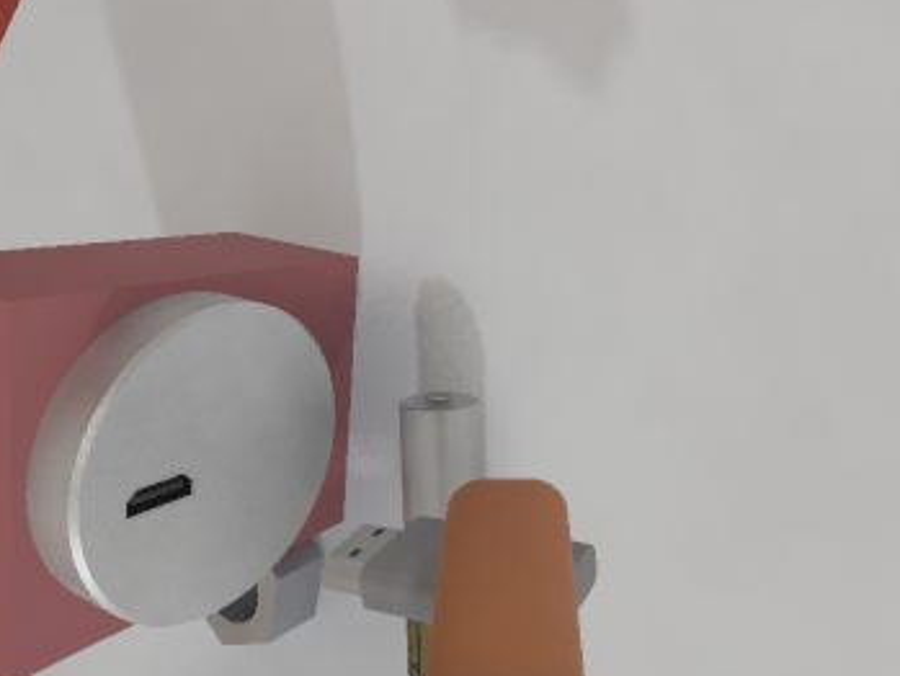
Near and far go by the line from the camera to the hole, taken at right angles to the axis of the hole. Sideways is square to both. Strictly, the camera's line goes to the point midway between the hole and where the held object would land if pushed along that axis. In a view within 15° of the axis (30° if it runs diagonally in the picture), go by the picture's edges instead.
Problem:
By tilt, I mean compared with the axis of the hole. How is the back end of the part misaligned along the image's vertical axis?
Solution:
Tilted up

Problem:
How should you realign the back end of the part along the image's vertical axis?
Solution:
Tilt it down

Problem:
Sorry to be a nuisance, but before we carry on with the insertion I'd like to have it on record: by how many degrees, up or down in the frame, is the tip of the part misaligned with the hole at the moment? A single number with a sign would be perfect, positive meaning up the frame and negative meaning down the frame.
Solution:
-9°

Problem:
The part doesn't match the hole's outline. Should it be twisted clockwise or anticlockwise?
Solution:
clockwise

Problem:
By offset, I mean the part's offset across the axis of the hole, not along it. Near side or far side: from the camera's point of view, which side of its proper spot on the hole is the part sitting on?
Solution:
Near side

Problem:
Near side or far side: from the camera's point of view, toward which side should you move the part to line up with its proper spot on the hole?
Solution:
Far side

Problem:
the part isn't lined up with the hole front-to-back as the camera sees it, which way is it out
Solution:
forward, toward the camera

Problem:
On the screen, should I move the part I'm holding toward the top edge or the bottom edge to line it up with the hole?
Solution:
bottom
